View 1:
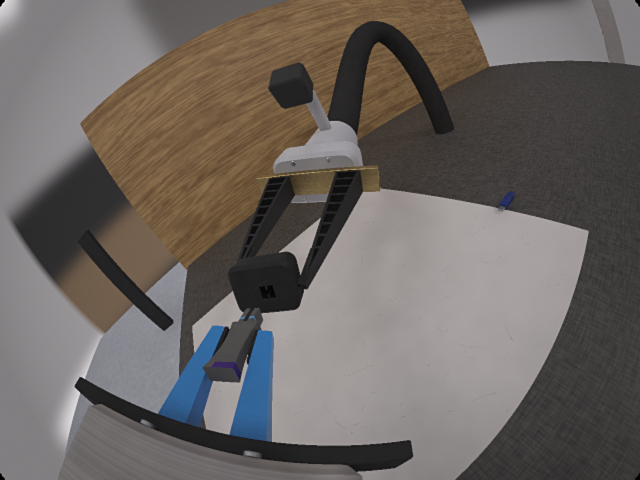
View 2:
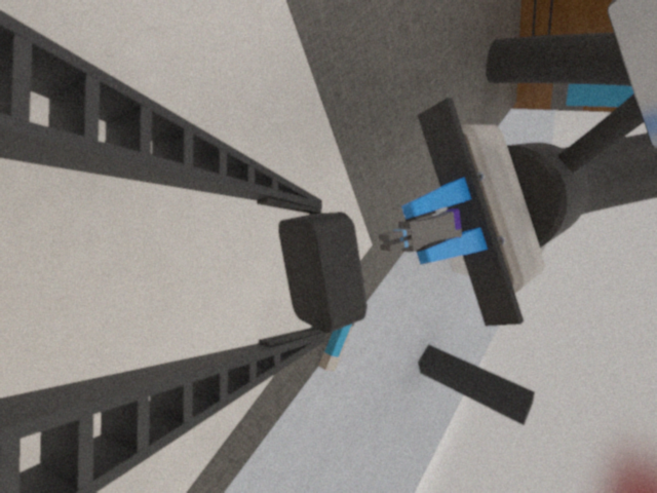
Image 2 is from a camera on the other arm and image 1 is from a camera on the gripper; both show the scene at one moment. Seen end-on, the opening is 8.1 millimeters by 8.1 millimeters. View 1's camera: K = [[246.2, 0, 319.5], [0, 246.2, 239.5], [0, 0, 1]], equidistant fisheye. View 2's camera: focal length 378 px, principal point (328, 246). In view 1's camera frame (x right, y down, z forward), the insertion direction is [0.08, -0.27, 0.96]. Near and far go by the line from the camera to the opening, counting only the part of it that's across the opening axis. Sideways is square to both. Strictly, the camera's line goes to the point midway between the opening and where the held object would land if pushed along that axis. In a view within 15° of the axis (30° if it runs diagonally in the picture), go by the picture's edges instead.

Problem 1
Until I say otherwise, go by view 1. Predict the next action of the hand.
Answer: It's lined up and straight, so push it straight in.
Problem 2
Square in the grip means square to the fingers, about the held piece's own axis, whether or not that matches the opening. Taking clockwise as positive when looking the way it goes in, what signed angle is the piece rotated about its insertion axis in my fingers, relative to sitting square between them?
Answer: -11.8°
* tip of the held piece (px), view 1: (254, 314)
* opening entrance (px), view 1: (267, 292)
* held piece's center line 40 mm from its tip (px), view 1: (222, 371)
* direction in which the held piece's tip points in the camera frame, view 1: [0.08, -0.27, 0.96]
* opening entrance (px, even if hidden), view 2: (337, 255)
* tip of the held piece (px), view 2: (384, 242)
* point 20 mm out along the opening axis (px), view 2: (378, 244)
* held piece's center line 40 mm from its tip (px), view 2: (451, 224)
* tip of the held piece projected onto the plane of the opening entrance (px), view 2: (337, 255)
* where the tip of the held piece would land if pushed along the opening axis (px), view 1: (267, 292)
